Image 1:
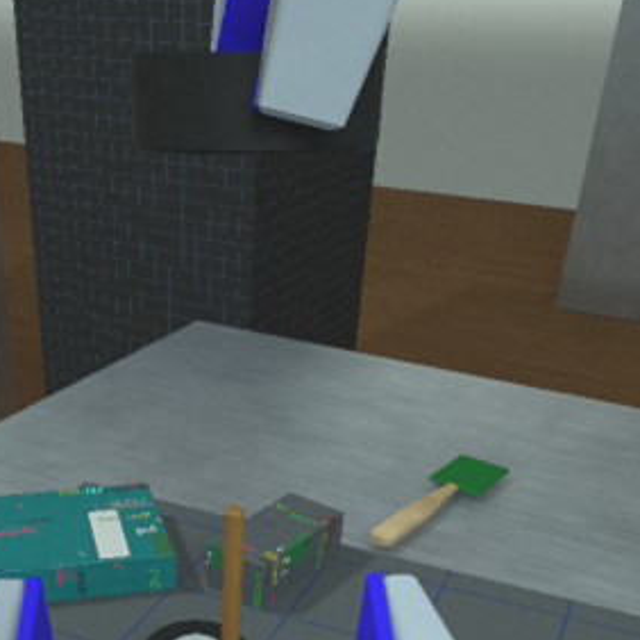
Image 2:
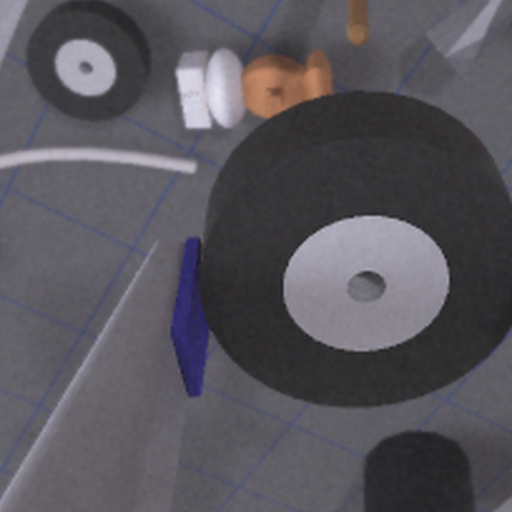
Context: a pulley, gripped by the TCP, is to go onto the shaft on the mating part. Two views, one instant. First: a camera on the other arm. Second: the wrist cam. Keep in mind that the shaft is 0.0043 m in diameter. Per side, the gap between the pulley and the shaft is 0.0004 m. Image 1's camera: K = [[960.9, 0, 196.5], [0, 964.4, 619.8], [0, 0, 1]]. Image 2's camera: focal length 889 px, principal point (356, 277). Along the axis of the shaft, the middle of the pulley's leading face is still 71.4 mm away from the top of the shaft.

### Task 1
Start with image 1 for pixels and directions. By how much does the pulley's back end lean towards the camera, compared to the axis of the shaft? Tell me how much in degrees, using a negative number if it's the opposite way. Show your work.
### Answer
If it were straight, the pulley would be seen about 82° from end-on
It's seen about 86° from end-on
Its back end leans 86 - 82 = 4° further from the camera, so its leading end points nearer to the camera
Answer: -4

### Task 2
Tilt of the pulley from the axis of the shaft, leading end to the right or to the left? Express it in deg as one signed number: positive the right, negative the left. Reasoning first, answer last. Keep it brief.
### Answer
Leading end at (254, 144)
10 mm back along its center line: (256, 79)
If it were straight, that would be at (257, 79)
The difference has a component of 1.4 px to the left
At about 5.9 px/mm, that's 1.4 / 5.9 = 0.2 mm
Its back end leans asin(0.2 / 10) = 1° that way, so its leading end points to the right
Answer: 1
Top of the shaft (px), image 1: (235, 508)
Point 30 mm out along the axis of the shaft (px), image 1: (240, 374)
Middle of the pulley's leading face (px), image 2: (358, 229)
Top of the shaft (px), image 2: (358, 36)
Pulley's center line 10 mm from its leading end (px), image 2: (364, 269)
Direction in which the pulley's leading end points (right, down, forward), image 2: [-0.08, -0.58, 0.81]
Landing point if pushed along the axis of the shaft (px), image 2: (357, 41)
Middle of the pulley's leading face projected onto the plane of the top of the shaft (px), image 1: (240, 508)
